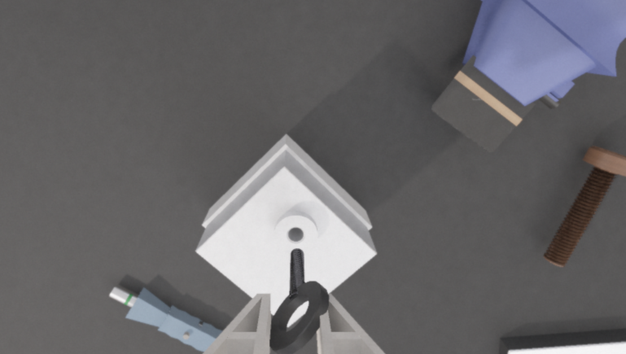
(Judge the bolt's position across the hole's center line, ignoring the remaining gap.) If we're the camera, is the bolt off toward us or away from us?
away from us
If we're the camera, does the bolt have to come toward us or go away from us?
toward us
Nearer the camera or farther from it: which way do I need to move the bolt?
Nearer the camera.
